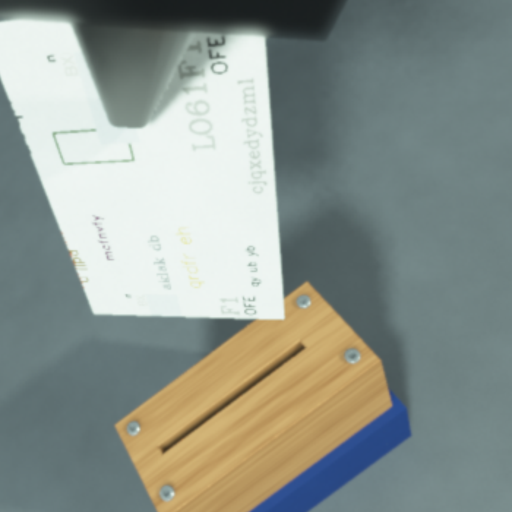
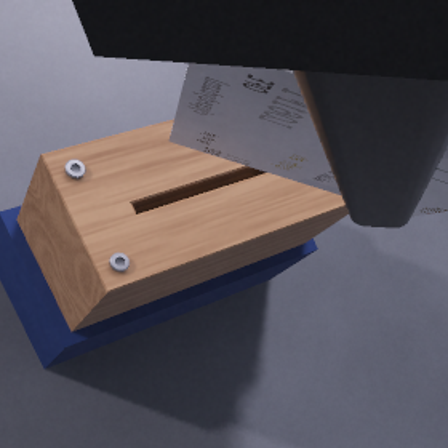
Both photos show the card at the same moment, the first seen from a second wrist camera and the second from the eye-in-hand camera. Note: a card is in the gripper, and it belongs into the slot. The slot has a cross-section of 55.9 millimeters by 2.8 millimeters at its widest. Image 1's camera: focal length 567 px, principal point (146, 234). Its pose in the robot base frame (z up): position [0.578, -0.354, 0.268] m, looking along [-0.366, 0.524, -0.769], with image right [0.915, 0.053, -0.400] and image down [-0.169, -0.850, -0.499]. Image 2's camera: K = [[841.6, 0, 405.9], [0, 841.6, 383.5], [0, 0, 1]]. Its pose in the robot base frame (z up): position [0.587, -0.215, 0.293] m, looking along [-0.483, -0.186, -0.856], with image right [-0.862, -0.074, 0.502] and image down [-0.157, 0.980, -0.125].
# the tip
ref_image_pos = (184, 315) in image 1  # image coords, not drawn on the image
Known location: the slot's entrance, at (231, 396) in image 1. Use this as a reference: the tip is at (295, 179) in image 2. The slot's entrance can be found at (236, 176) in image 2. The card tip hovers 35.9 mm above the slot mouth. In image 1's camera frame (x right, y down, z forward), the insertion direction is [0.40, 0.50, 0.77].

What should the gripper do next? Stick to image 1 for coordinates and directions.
Tilt the card's rear end 11° to the left and 16° toward the bottom of the picture, pivoting on its tip. Twist it 37° anticlockwise, as seen from its rear end. Shift the card 1.7 mm to the right and 13.0 mm toward the bottom of the picture. Then push it straight in.
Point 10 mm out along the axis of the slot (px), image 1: (221, 387)
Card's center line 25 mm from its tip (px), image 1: (169, 250)
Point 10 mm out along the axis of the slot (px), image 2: (250, 162)
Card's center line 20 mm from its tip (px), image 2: (313, 169)
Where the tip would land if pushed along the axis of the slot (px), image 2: (240, 226)
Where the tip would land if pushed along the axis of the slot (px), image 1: (222, 358)
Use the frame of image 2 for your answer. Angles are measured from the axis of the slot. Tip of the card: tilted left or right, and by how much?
Right by 11°
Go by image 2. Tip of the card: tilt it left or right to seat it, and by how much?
Left by 11°
